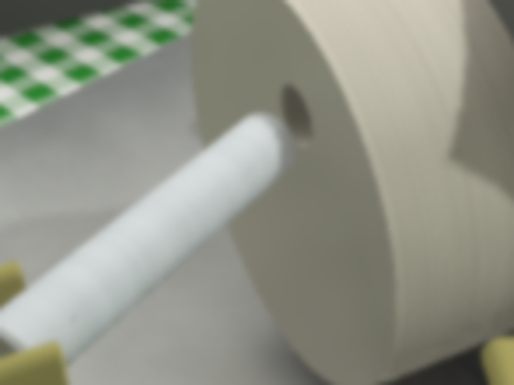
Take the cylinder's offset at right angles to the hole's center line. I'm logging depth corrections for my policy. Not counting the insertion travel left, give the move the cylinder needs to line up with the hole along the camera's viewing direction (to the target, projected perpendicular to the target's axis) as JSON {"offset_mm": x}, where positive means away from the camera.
{"offset_mm": 5}
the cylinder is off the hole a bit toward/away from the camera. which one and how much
toward, 5 mm
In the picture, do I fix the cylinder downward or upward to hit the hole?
Fix it upward in the picture.
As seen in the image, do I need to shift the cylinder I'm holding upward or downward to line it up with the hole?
upward
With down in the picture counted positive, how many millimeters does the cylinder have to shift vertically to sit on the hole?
-3 mm
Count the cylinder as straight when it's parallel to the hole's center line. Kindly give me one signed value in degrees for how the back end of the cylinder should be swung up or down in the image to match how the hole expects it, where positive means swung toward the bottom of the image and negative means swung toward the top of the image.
-13°
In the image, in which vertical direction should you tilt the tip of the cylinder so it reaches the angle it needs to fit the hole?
Down
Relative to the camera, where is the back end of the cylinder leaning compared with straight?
Toward the camera
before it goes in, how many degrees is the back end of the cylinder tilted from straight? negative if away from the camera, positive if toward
+32°
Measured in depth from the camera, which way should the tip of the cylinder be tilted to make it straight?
Toward the camera
